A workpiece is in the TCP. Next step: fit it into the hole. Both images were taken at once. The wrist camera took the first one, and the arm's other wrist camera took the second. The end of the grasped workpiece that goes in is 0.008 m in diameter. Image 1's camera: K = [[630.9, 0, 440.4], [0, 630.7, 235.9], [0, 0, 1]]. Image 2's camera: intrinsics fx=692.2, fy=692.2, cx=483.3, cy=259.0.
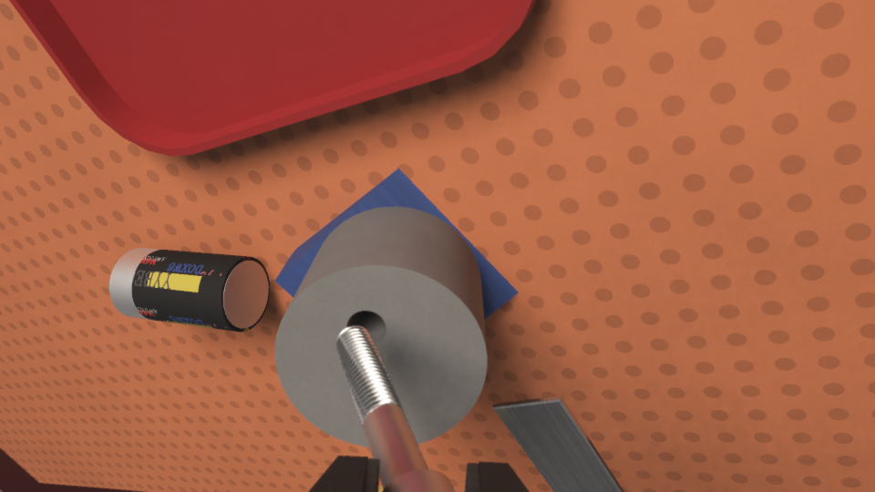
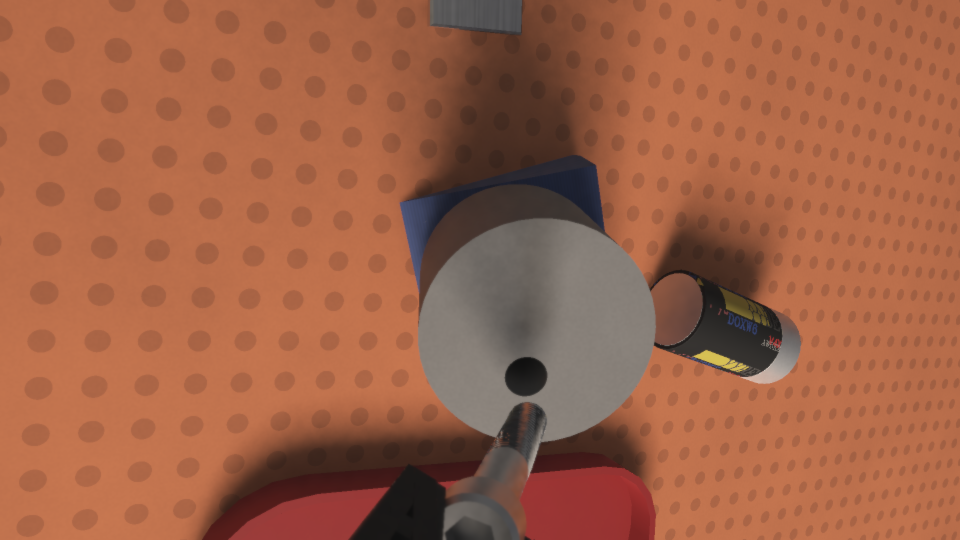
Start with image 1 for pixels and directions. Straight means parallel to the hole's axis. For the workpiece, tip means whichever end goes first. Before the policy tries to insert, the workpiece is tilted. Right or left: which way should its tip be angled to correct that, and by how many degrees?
Right, 20 degrees
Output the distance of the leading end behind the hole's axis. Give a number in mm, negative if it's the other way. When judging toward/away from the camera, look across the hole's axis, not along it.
-3.4
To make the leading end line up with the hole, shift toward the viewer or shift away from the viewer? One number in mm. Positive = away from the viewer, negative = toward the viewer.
3.4
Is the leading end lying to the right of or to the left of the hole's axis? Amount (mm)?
2.1 mm left
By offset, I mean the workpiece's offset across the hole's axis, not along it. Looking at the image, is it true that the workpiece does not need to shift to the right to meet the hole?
No
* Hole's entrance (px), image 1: (366, 328)
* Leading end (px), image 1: (353, 340)
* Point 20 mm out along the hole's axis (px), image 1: (353, 376)
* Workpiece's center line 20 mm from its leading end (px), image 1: (374, 394)
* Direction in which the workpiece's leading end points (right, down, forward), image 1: [-0.32, -0.37, 0.87]
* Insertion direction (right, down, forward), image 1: [0.02, -0.36, 0.93]
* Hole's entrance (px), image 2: (526, 376)
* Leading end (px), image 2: (528, 420)
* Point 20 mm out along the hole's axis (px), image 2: (540, 422)
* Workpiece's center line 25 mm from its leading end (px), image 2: (508, 463)
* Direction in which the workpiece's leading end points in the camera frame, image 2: [0.20, -0.06, 0.98]
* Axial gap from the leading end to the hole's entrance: 12.3 mm
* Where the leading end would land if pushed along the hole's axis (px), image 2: (520, 392)
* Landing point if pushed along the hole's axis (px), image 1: (361, 313)
